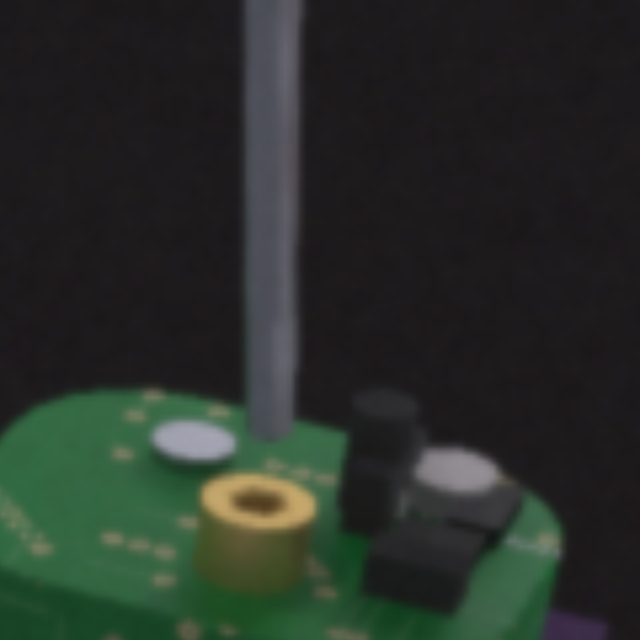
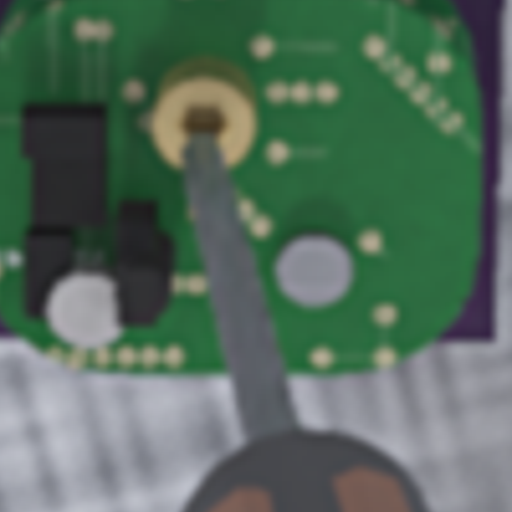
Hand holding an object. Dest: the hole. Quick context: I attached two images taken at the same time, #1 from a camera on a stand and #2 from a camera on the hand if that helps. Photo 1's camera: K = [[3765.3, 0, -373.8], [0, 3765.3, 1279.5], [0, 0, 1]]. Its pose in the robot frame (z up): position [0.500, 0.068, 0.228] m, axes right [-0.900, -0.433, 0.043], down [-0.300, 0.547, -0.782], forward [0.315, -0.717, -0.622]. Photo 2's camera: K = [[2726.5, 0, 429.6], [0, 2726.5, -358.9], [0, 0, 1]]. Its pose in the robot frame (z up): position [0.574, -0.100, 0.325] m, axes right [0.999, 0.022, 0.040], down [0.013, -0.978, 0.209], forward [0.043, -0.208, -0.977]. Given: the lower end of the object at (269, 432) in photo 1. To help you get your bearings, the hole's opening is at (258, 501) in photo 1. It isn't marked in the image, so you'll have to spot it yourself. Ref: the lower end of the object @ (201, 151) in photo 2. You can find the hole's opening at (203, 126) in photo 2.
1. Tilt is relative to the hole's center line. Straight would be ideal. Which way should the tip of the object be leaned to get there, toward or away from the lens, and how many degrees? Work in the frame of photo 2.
Toward the lens, 7°
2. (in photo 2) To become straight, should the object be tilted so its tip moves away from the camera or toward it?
It should be tilted so its tip moves toward the camera.
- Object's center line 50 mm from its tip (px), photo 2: (254, 364)
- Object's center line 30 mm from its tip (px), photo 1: (272, 49)
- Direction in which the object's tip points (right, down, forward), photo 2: [-0.16, -0.11, 0.98]
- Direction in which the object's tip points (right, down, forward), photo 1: [0.11, 0.75, 0.65]
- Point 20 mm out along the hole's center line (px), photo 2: (193, 220)
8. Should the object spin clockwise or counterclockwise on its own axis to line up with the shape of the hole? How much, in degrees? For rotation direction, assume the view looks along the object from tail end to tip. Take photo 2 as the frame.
Hard to tell from this view: probably between 19 degrees clockwise and 11 degrees counterclockwise. A closer look or another angle would help.
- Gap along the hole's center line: 5.7 mm
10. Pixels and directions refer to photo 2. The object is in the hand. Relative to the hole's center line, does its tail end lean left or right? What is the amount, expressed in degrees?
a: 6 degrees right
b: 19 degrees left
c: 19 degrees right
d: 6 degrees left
a
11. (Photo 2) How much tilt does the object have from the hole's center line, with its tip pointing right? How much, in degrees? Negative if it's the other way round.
-6
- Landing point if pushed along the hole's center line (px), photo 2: (203, 126)
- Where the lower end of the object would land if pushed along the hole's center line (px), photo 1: (258, 501)
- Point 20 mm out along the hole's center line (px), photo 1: (298, 252)
